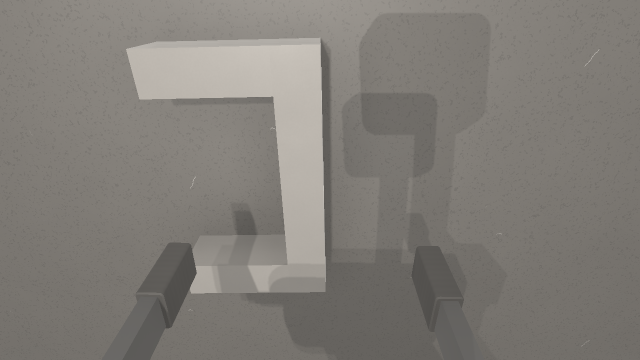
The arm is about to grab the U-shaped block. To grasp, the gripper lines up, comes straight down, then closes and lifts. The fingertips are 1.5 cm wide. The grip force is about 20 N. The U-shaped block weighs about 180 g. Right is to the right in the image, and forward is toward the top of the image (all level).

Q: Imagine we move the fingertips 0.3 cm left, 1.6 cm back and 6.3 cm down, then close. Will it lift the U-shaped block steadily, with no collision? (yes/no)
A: yes

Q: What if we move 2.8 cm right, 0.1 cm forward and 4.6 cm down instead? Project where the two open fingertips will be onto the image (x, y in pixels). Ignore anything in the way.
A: [271, 202] and [444, 204]

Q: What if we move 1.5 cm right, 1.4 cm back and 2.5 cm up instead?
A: [217, 328] and [462, 332]
